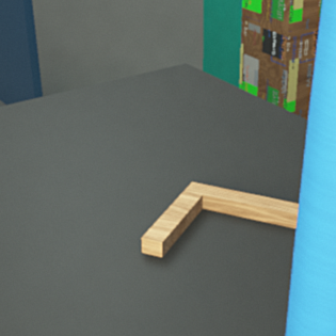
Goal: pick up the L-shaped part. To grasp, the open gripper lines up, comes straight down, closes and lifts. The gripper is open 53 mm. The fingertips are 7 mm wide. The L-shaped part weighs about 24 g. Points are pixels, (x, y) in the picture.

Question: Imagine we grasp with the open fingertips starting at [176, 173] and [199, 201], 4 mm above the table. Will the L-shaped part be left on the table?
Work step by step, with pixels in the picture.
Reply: Way in: a finger hits the L-shaped part at [205, 191].
Answer: Yes.
